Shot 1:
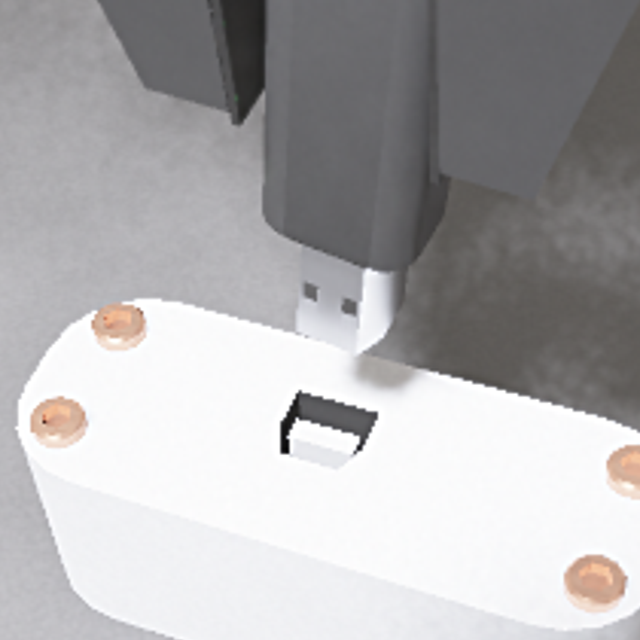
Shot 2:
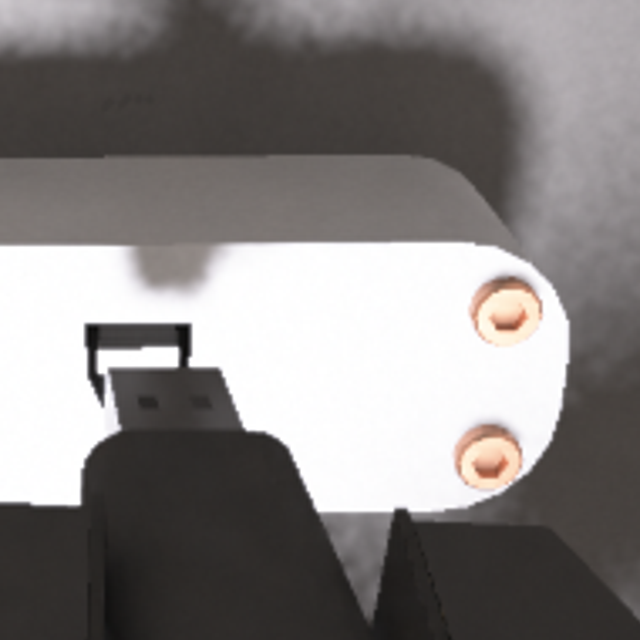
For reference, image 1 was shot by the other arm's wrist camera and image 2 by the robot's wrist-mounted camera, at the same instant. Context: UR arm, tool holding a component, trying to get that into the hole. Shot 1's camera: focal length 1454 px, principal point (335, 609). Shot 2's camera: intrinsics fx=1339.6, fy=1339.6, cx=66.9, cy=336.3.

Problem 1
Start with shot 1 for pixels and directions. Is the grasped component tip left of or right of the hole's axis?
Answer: right
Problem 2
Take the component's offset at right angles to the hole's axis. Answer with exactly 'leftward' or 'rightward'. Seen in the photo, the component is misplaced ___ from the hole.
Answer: rightward
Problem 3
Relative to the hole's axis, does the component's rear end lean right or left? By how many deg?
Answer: 5° right
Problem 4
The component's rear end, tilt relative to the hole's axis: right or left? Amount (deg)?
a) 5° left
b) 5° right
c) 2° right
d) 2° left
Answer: b
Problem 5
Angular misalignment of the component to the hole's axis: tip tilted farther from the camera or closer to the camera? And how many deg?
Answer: 2° farther
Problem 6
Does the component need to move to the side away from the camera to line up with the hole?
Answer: No
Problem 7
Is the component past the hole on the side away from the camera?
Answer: Yes
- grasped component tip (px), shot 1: (344, 316)
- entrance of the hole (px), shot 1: (323, 431)
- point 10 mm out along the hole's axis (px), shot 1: (319, 358)
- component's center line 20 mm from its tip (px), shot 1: (361, 134)
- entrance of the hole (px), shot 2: (138, 366)
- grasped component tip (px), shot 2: (160, 412)
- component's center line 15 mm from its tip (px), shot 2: (191, 526)
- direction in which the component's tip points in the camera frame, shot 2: [-0.06, -0.41, 0.91]
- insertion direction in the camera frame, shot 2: [0.04, -0.41, 0.91]
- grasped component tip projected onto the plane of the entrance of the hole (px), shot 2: (155, 336)
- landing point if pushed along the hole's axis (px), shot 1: (348, 414)
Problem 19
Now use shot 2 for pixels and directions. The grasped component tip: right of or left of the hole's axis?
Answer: right
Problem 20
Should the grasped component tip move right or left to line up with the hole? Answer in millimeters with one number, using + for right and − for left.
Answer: -1.5
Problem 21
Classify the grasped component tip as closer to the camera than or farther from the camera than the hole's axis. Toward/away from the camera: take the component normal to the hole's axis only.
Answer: closer
